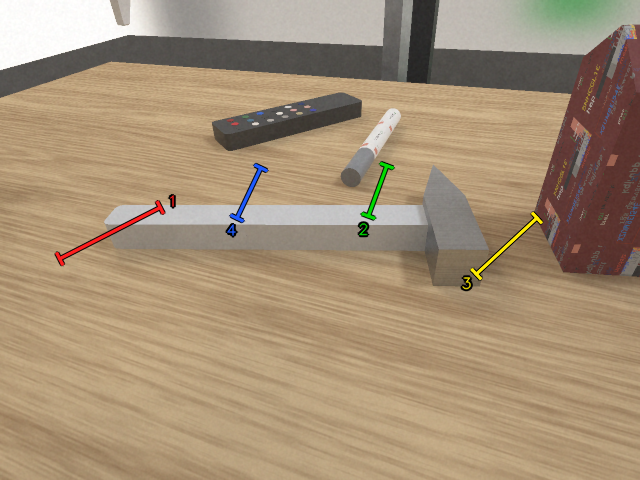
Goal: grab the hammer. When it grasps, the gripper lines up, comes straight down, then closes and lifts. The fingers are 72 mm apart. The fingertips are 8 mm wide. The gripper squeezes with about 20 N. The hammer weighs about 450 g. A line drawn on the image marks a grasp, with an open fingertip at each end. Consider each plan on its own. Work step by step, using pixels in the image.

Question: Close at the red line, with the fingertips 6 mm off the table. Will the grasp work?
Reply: Open fingertips: (59, 258) and (160, 207)
Way in: clear.
The fingers overlap it by 13 mm from their tips.
They only catch its edge, so the first finger pushes it aside.
Answer: No

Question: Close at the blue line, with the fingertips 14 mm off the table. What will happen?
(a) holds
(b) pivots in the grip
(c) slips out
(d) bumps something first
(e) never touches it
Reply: Open fingertips: (237, 218) and (260, 167)
Way in: a finger hits the hammer at (240, 211).
Answer: d
